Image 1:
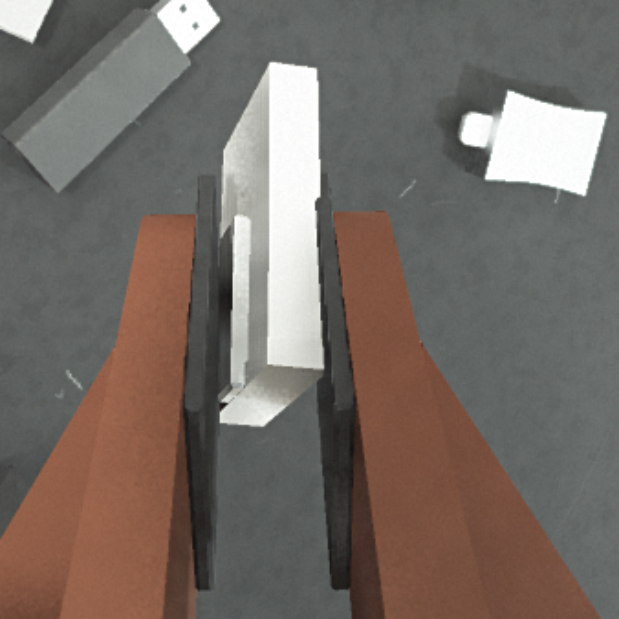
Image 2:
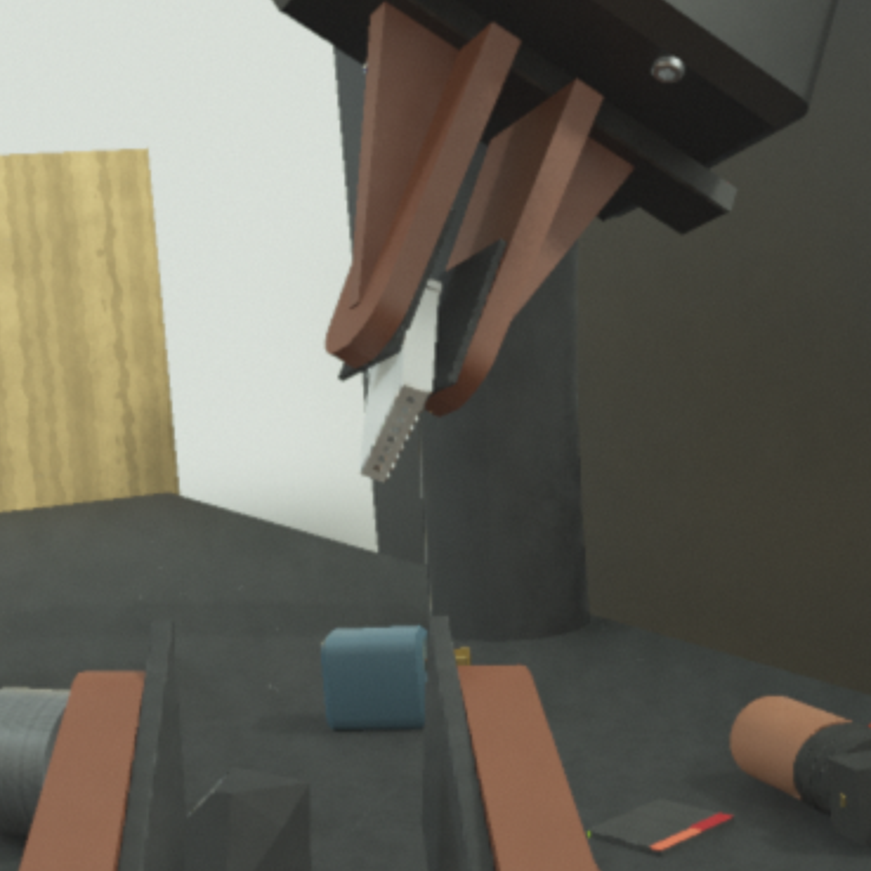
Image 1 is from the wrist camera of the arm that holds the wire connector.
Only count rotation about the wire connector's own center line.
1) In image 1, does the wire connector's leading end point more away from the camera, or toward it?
away
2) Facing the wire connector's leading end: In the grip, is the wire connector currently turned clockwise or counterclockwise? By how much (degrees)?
15° counterclockwise
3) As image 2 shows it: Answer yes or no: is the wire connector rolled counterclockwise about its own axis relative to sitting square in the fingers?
yes
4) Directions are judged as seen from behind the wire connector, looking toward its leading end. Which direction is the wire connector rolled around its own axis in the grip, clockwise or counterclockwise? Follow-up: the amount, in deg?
15° clockwise
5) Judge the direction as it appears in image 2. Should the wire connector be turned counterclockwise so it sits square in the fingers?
no
